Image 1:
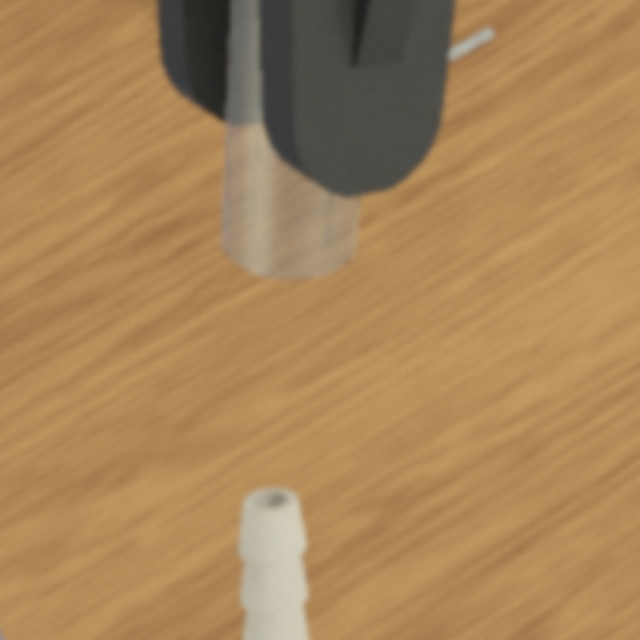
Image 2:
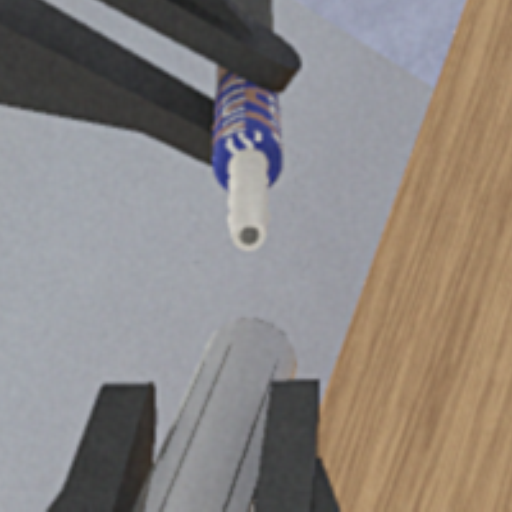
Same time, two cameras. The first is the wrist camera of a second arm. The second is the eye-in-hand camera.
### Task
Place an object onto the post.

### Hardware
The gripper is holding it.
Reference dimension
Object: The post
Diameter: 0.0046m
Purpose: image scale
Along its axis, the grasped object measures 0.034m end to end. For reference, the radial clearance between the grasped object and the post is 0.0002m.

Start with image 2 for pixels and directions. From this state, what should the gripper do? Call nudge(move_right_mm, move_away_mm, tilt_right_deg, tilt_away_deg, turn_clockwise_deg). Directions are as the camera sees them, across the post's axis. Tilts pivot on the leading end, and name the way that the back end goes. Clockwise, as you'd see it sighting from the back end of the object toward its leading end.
nudge(0.0, -2.0, 14, 2, 0)
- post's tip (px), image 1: (270, 500)
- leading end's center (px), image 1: (289, 246)
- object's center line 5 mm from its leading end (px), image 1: (293, 180)
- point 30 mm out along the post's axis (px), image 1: (255, 66)
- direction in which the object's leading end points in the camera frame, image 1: [-0.14, 0.90, 0.42]
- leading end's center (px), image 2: (251, 358)
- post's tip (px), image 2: (249, 235)
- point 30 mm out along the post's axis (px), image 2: (252, 433)
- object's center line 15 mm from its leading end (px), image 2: (207, 472)
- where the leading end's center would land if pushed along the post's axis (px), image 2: (249, 252)
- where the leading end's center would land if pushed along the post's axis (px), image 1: (296, 491)

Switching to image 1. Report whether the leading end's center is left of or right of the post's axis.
right

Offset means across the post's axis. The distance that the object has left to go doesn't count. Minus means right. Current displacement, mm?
-1.8 mm

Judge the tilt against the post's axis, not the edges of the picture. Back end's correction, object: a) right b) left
b

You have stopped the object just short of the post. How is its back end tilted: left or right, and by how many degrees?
Right, 5°
